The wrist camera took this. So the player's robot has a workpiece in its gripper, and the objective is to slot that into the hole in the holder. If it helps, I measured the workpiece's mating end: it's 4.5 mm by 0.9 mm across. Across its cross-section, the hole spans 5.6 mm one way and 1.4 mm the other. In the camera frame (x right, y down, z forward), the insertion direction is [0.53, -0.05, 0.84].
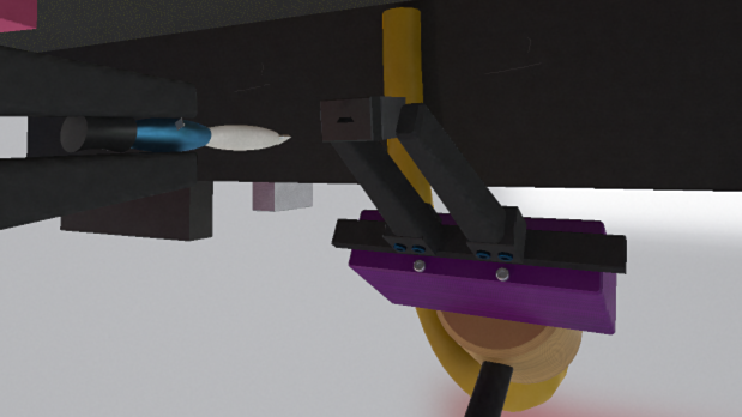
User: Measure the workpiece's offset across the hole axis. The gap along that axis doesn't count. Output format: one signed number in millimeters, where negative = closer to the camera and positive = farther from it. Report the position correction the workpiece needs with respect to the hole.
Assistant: -10.4
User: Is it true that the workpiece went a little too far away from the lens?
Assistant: Yes
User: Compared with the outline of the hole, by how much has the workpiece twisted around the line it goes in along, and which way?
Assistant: Anticlockwise, 23.8°.
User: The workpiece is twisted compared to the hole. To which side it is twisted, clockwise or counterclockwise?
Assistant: Counterclockwise
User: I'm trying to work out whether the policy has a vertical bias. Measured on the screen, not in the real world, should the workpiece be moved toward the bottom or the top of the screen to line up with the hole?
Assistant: Top
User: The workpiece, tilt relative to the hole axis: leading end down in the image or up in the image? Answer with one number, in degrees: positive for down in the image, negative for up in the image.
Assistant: 4.5
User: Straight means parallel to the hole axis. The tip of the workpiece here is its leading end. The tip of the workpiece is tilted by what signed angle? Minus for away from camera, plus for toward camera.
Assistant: +2.8°
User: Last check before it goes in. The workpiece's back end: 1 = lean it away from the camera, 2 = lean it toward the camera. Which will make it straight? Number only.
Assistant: 2
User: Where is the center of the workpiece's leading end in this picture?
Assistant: (284, 139)
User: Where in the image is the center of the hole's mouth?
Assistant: (345, 120)
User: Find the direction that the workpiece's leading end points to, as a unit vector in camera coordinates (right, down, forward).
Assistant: [0.58, 0.03, 0.81]
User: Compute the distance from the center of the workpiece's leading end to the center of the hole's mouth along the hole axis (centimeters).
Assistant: 1.39 cm
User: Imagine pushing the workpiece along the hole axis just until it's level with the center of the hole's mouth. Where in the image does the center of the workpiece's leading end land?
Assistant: (313, 136)
